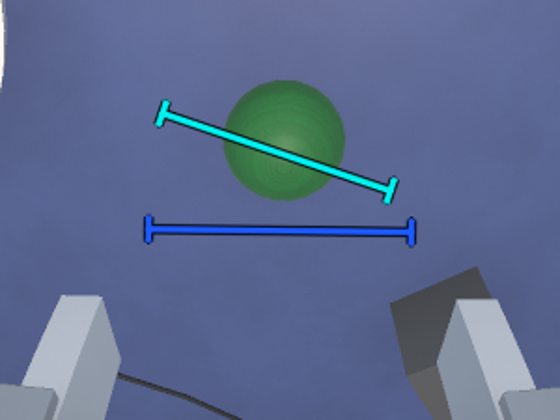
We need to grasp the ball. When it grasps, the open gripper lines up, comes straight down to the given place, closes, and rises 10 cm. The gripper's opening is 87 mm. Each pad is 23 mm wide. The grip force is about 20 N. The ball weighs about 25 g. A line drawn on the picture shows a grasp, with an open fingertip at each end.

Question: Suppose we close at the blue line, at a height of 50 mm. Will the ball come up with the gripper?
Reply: No.
